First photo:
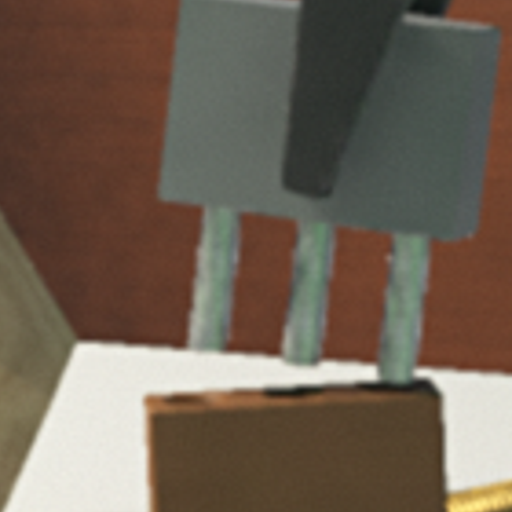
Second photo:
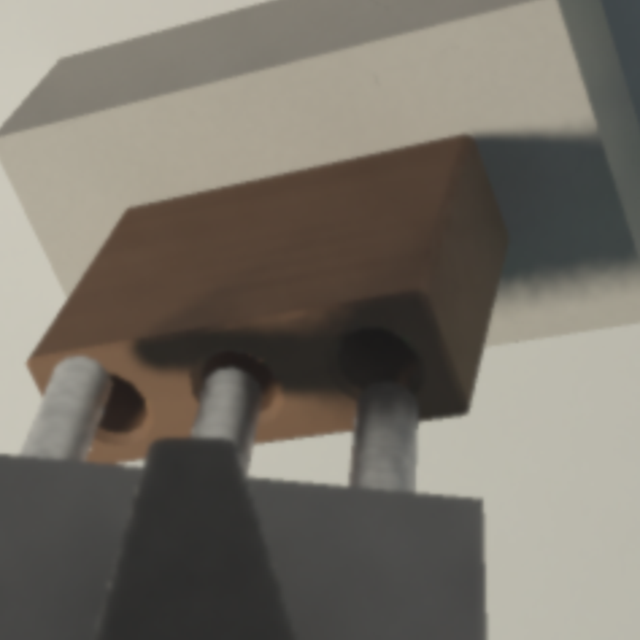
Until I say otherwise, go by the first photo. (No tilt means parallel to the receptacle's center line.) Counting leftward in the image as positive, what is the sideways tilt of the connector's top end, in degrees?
-9°
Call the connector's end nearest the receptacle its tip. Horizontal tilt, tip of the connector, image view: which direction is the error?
Left
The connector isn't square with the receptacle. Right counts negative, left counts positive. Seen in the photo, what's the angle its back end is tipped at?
-9°
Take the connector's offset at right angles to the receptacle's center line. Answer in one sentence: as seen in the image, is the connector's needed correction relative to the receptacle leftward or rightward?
Its needed correction is leftward.
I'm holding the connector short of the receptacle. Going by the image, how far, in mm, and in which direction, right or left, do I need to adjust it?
1.1 mm, left
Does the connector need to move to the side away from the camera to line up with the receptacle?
No
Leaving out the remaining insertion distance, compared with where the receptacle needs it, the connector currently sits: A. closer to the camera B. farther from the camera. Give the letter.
B
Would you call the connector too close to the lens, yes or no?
No
